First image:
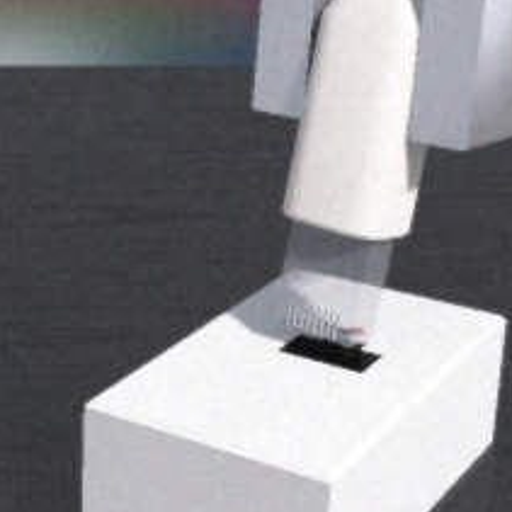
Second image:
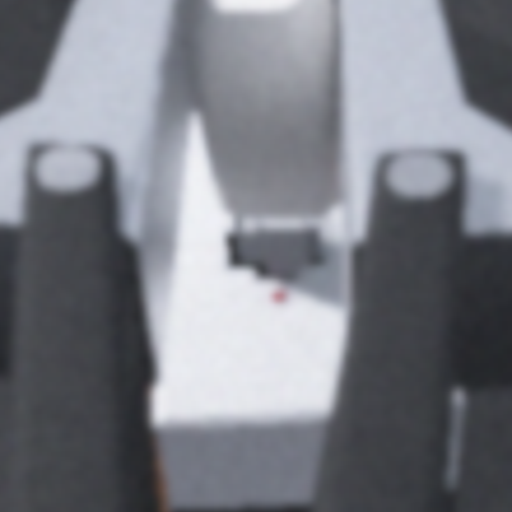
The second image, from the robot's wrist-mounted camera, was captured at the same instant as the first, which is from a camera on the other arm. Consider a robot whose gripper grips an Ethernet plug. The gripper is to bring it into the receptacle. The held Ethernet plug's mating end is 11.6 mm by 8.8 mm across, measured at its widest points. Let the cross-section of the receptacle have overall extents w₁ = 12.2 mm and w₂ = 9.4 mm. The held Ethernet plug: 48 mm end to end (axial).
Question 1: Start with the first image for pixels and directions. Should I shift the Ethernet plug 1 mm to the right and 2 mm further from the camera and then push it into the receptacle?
Not yet. That move goes the wrong way. Tilt the Ethernet plug's upper end 7.3° to the left and 8.3° nearer to the camera, pivoting on its lower end. Twist it 5.3° anticlockwise, as seen from its upper end. Shift the Ethernet plug 1 mm to the right and 2 mm nearer to the camera. Then guide it straight in.
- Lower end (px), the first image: [321, 331]
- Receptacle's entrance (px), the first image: [329, 353]
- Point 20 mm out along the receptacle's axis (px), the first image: [340, 212]
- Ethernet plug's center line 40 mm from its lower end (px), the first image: [383, 38]
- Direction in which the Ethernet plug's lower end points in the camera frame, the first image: [-0.16, 0.97, 0.21]
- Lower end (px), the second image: [289, 241]
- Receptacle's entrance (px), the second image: [274, 248]
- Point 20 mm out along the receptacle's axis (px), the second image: [268, 135]
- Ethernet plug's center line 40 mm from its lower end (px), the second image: [261, 35]
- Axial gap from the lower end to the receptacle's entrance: 2 mm
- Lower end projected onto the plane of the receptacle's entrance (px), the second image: [289, 253]
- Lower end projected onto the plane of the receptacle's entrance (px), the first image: [320, 347]
